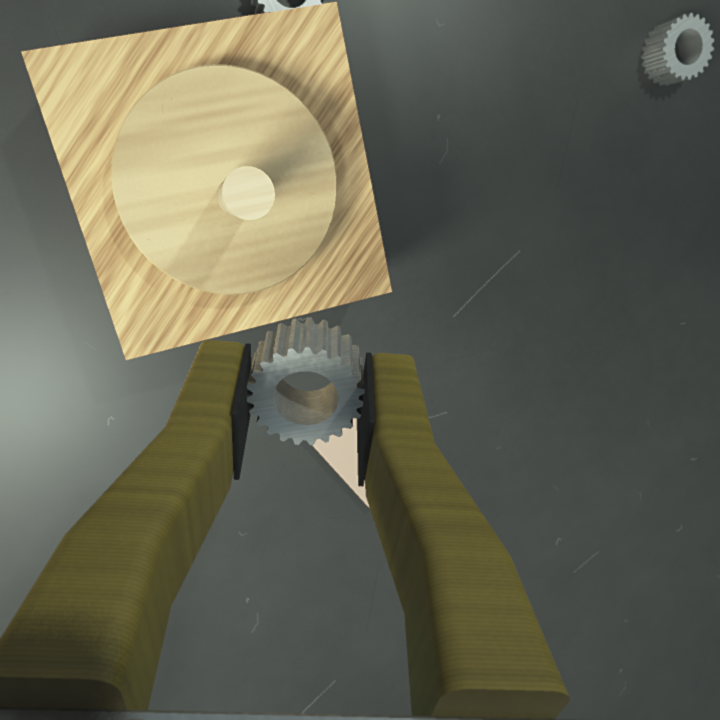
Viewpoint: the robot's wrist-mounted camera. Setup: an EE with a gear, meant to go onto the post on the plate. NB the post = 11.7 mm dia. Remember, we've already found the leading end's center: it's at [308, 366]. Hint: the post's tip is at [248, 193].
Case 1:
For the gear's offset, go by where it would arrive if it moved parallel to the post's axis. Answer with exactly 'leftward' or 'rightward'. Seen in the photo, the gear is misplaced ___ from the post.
rightward
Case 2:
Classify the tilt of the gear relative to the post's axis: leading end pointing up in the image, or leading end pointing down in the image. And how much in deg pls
up, 17 deg
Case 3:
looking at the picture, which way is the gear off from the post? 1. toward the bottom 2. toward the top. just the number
1
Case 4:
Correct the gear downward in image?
No
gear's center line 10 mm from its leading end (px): [306, 389]
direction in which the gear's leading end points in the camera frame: [-0.04, -0.52, 0.86]
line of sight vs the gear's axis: 32 deg
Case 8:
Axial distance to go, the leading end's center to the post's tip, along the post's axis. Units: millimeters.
Hard to tell from nearly end-on: about 0 to 7 mm. A look from the side would help.
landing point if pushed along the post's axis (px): [305, 361]
